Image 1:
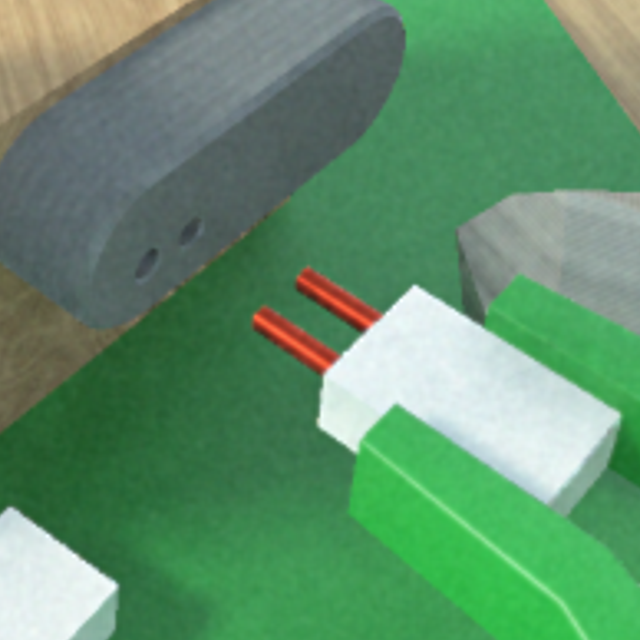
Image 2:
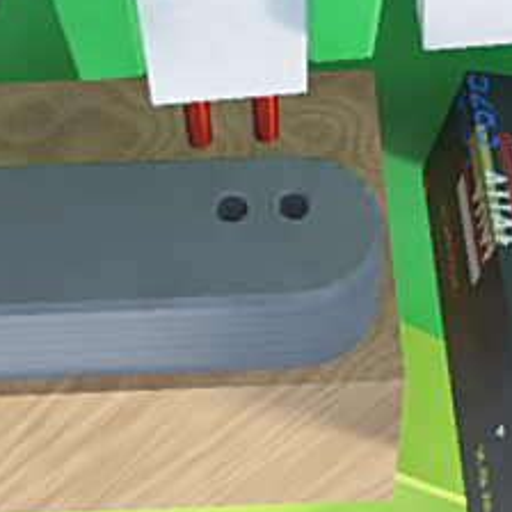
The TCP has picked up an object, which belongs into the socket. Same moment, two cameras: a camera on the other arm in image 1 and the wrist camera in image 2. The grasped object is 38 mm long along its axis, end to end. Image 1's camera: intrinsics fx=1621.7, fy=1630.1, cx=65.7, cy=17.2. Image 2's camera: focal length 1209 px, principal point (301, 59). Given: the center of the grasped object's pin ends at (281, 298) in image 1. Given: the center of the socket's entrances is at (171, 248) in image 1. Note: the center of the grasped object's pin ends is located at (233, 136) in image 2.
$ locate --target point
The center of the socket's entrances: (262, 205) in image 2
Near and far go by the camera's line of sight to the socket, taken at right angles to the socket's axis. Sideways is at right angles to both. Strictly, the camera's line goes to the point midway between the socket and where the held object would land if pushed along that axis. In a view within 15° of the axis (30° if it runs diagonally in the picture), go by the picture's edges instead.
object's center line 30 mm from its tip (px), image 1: (504, 446)
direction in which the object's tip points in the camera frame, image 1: [-0.72, -0.43, 0.54]
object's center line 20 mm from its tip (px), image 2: (223, 19)
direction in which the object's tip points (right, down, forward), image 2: [0.01, 0.68, 0.73]
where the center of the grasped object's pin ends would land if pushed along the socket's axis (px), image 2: (239, 206)
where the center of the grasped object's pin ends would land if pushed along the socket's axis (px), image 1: (187, 235)
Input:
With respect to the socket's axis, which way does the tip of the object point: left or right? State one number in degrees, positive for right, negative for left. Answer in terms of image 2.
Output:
0
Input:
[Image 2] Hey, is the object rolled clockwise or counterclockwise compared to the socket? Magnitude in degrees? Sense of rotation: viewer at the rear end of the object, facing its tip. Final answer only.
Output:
counterclockwise, 4°
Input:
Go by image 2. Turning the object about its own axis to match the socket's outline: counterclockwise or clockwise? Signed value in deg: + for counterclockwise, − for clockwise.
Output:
-4
